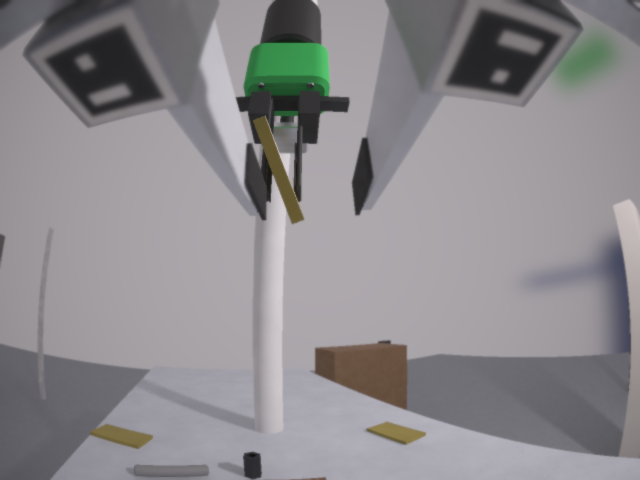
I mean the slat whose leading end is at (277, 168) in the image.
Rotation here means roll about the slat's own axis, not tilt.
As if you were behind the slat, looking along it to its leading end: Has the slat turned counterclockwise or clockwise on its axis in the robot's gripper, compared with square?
clockwise
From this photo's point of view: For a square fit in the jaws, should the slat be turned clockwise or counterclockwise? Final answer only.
clockwise
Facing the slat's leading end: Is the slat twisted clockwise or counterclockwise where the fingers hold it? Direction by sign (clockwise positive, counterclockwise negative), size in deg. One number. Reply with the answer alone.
-21.4
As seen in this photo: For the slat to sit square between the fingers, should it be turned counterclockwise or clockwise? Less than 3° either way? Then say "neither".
clockwise
